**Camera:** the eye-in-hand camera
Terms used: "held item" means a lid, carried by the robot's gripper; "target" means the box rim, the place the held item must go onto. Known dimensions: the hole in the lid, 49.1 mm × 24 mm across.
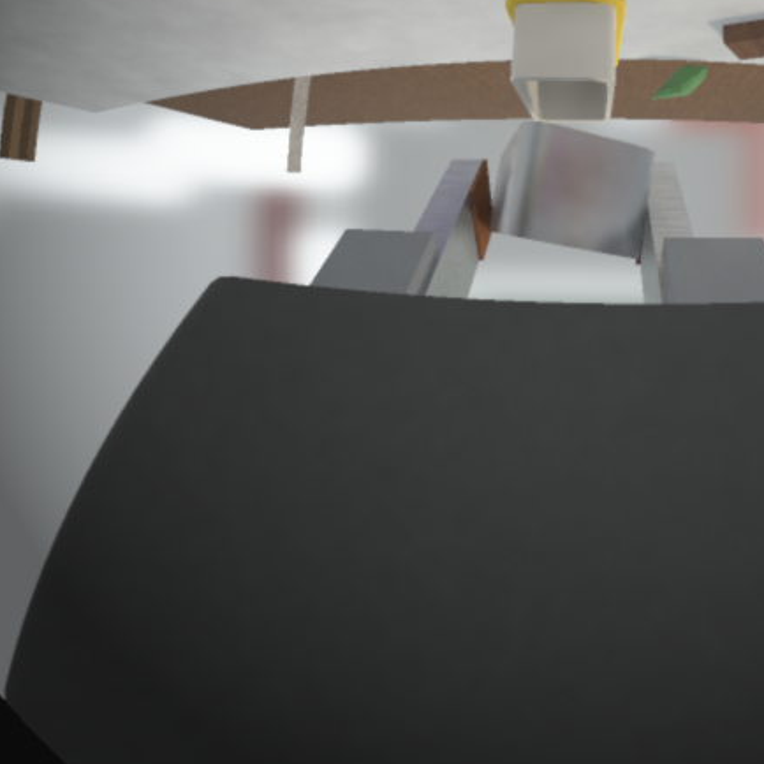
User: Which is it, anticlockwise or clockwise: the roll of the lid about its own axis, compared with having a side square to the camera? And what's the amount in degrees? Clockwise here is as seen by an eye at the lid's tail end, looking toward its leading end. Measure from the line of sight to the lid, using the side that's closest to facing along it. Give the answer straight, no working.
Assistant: clockwise, 11°
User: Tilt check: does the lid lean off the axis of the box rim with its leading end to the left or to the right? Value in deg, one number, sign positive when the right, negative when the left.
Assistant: +10
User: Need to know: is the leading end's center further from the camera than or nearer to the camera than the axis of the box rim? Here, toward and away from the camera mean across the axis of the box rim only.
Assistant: nearer
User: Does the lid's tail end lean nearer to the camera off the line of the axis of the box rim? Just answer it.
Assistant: yes
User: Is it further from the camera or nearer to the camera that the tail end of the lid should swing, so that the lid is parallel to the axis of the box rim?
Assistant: further
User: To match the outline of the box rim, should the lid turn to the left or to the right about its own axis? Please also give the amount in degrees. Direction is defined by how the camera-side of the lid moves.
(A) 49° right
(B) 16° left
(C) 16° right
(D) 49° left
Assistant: B
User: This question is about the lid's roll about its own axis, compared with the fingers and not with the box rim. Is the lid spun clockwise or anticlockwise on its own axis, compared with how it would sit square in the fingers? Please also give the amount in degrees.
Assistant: clockwise, 16°
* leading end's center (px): [566, 154]
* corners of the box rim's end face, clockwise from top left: [508, 77], [616, 78], [609, 123], [535, 122]
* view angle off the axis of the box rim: 76°
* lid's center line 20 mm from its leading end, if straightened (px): [564, 237]
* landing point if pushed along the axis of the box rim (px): [568, 97]
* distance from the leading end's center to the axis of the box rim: 7 mm
